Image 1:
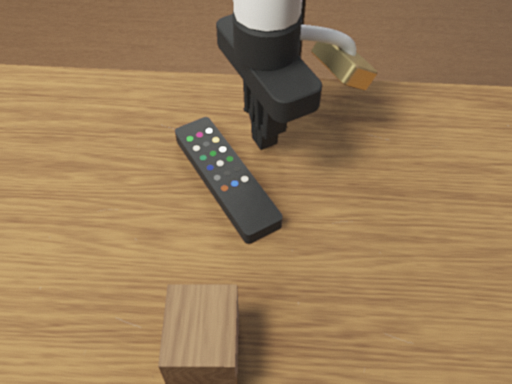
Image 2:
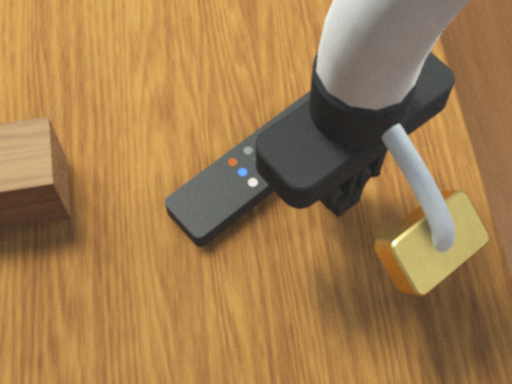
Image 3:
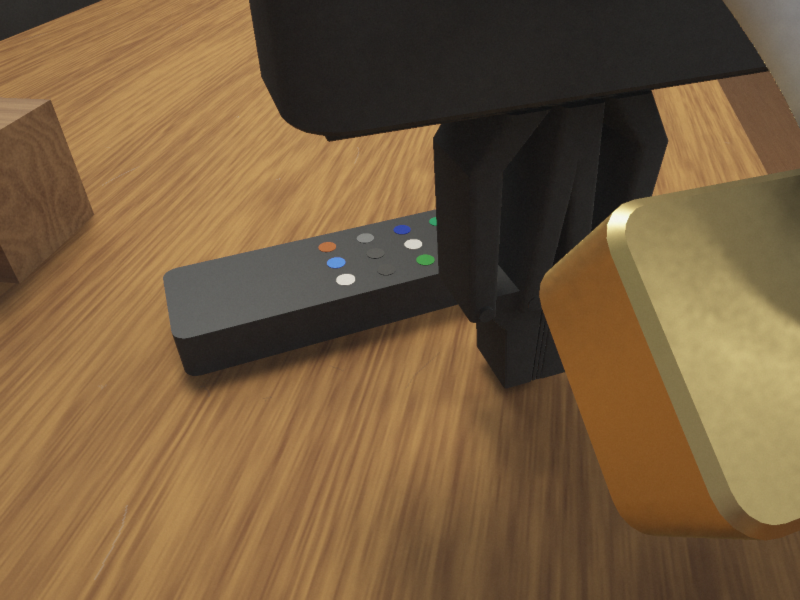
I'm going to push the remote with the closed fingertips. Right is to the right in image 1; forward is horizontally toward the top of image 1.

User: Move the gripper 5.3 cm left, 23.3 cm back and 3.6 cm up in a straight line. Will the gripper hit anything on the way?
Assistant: Yes
